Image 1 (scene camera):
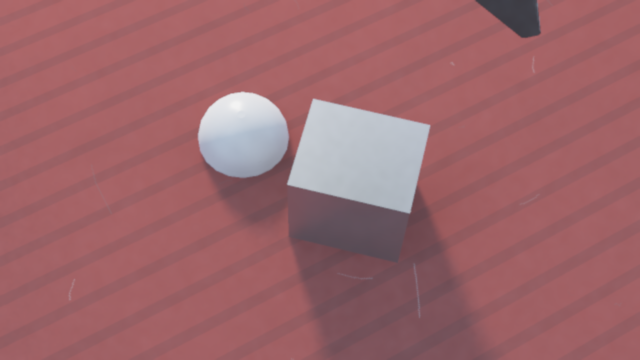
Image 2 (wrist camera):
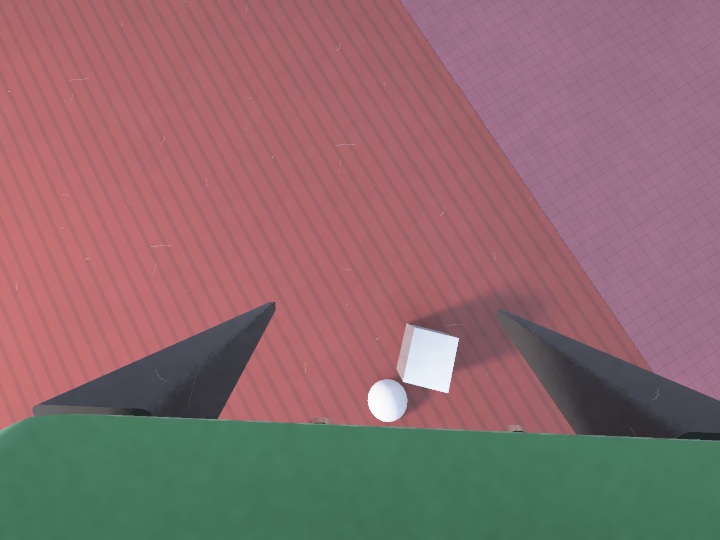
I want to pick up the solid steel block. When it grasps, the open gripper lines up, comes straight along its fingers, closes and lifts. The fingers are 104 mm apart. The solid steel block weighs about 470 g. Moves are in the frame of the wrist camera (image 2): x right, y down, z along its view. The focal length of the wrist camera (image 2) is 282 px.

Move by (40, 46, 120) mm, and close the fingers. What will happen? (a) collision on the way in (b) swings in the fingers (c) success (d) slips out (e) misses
c
